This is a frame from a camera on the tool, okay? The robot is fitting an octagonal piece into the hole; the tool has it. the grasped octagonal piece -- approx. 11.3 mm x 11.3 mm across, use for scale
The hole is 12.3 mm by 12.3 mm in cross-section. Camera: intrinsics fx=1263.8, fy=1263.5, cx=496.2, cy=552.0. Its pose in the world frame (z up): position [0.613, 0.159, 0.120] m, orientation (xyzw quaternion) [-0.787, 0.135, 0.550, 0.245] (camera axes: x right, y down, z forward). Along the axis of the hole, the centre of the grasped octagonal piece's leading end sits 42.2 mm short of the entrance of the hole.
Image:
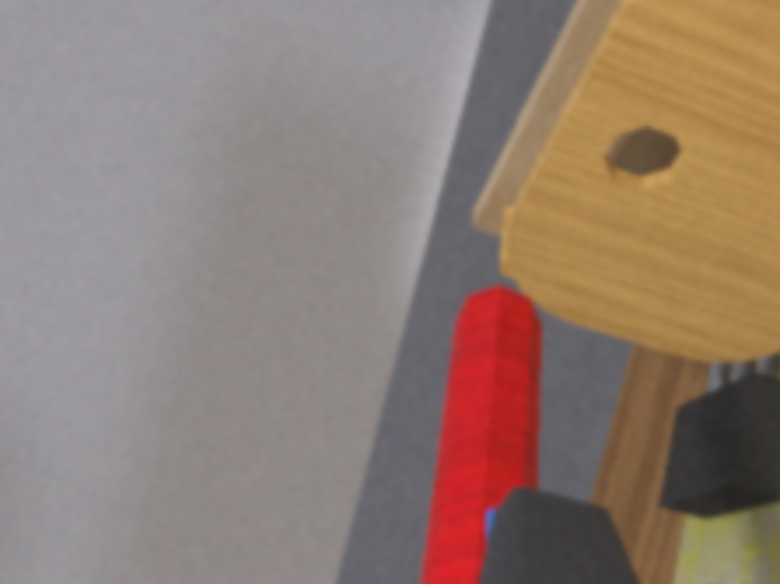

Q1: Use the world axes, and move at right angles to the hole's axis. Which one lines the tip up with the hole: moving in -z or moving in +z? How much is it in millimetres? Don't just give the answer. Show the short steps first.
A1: Move right ≈ 21.0 mm, along [0.39, 0.00, -0.92]
Move away from the camera ≈ 6.6 mm, along [-0.92, 0.00, -0.39]
z: 21.0 × -0.92 + 6.6 × -0.39 = -21.9 mm
=> -z, 21.9 mm
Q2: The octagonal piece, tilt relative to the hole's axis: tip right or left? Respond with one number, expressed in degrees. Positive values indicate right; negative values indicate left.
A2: -1
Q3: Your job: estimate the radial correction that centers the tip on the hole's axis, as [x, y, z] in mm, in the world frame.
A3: [2.0, 0.0, -21.9]
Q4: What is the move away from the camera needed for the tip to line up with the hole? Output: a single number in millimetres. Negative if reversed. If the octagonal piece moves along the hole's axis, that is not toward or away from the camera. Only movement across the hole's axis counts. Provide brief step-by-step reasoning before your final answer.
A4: Tip at (499, 322), hole at (644, 159)
Gap along the axis ≈ 42.2 mm
Pushed straight in, it lands at (514, 124)
Its miss has a component of 33.4 px towards the camera
Scale that way ≈ 5.05 px/mm
Offset = 33.4 / 5.05 = 6.6 mm
=> 6.6
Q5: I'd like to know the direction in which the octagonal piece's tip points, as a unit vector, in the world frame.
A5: [-0.29, 0.95, -0.10]
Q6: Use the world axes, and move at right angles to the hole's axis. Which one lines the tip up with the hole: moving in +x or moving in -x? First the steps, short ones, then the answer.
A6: Move right ≈ 21.0 mm, along [0.39, 0.00, -0.92]
Move away from the camera ≈ 6.6 mm, along [-0.92, 0.00, -0.39]
x: 21.0 × 0.39 + 6.6 × -0.92 = 2.1 mm
=> +x
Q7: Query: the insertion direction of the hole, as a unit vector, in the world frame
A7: [0.00, 1.00, 0.00]
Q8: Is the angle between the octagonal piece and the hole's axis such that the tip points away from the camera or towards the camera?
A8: Away
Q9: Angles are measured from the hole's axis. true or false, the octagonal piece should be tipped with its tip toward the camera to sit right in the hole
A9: true
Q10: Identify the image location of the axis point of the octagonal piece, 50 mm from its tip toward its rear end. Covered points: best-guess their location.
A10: (480, 550)
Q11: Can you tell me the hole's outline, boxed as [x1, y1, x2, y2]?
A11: [604, 127, 683, 189]
